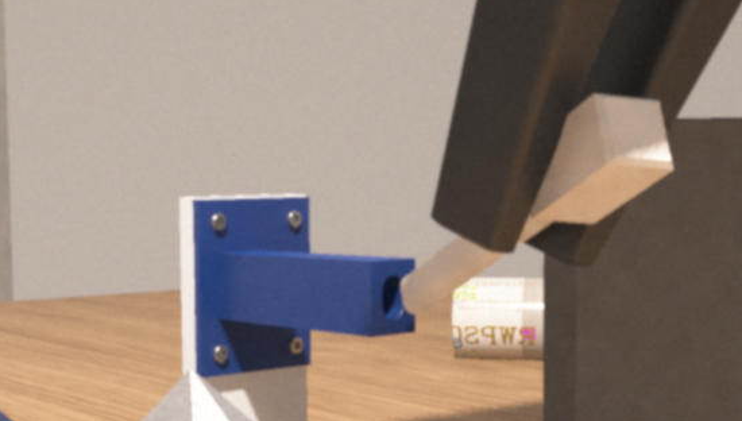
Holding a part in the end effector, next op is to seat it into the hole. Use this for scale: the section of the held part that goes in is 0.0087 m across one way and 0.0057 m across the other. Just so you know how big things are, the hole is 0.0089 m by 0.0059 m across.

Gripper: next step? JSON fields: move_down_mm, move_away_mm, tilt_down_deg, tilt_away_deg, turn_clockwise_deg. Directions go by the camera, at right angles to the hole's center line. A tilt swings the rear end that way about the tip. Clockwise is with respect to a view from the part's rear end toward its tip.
{"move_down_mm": 0.7, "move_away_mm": 0.1, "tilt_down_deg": 22, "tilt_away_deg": 18, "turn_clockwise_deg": -9}
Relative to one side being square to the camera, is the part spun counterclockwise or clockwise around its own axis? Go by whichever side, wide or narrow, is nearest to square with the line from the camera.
clockwise
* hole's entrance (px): [393, 297]
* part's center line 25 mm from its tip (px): [473, 250]
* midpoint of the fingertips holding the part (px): [510, 245]
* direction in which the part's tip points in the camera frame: [-0.30, 0.34, 0.89]
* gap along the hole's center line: 6 mm
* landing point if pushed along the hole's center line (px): [393, 294]
